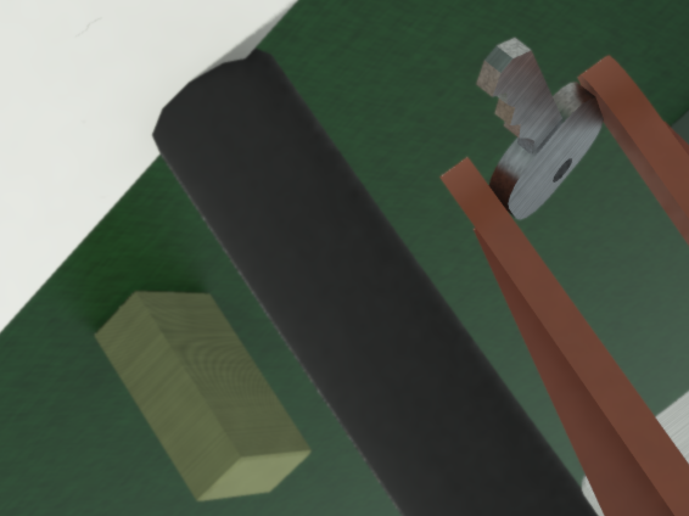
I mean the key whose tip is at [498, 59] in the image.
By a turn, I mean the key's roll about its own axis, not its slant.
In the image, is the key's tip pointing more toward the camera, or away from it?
Toward

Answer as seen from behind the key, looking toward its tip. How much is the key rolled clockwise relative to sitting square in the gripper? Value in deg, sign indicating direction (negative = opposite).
15

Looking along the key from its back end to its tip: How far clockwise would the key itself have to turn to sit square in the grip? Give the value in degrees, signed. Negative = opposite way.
-15

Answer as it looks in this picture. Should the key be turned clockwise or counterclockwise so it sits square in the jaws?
Clockwise
